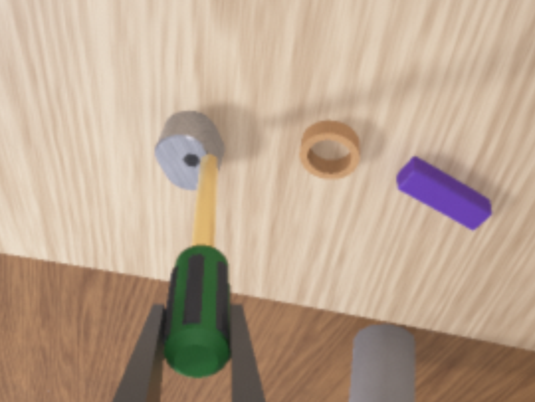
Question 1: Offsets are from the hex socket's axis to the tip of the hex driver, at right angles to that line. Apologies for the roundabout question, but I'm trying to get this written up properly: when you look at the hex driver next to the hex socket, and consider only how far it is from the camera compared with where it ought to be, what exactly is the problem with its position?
It's too close to the camera
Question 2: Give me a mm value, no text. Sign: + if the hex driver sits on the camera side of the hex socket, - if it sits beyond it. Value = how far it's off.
5
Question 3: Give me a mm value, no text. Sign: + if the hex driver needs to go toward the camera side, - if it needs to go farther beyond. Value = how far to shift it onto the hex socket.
-5
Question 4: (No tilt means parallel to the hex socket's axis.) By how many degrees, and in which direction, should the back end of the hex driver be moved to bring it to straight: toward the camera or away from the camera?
20°, away from the camera
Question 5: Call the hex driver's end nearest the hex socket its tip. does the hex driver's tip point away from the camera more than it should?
yes
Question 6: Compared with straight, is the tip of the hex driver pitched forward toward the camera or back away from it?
The tip is pitched back away from the camera.
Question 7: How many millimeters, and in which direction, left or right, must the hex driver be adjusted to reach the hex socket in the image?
7 mm, left
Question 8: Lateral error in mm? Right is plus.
7 mm
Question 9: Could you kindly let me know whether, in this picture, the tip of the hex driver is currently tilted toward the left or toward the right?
The tip is tilted toward the left.
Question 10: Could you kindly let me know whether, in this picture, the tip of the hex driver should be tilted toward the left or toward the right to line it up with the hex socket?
The tip should be tilted toward the right.
